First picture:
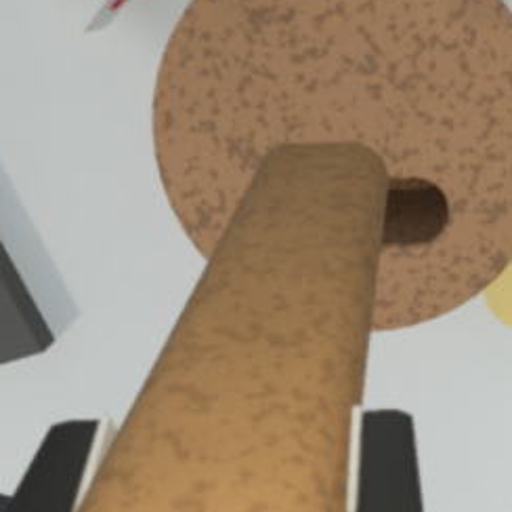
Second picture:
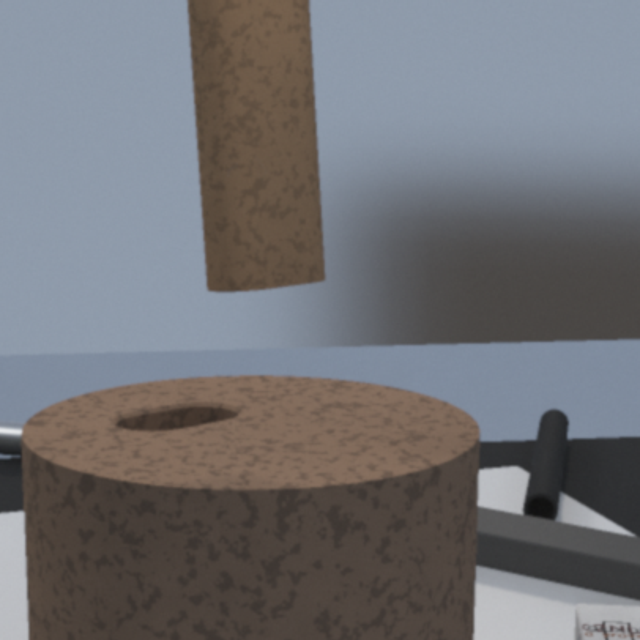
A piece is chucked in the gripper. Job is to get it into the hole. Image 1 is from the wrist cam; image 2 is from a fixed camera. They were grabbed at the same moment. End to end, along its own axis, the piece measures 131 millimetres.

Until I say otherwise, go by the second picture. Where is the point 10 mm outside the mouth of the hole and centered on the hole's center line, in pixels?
(176, 376)
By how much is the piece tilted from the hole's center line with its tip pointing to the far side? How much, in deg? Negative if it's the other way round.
-4
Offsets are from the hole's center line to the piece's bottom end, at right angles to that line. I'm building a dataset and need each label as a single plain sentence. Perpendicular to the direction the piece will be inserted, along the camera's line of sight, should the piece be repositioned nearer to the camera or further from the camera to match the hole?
It should be repositioned further from the camera.
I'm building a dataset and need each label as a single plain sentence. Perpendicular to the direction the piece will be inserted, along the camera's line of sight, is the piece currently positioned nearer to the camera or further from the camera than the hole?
It is positioned nearer to the camera.
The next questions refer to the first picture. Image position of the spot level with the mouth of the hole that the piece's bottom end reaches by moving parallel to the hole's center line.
(337, 149)
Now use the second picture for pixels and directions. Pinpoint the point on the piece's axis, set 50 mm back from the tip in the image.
(253, 71)
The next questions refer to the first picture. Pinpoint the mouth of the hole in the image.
(391, 212)
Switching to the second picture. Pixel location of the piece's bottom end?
(267, 284)
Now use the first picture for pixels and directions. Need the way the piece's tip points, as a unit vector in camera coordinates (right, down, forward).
[-0.03, -0.50, 0.86]
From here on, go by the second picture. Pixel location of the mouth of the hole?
(177, 416)
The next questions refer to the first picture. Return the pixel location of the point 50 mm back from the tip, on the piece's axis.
(295, 268)
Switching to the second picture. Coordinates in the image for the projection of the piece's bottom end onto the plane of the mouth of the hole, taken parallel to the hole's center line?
(267, 421)
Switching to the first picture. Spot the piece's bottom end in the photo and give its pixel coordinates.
(323, 179)
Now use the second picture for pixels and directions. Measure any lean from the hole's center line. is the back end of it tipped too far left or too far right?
left
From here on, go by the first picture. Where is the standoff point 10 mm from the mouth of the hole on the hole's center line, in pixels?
(389, 223)
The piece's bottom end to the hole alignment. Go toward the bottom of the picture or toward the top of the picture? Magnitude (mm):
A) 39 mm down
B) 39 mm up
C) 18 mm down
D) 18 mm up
C
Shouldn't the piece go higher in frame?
No
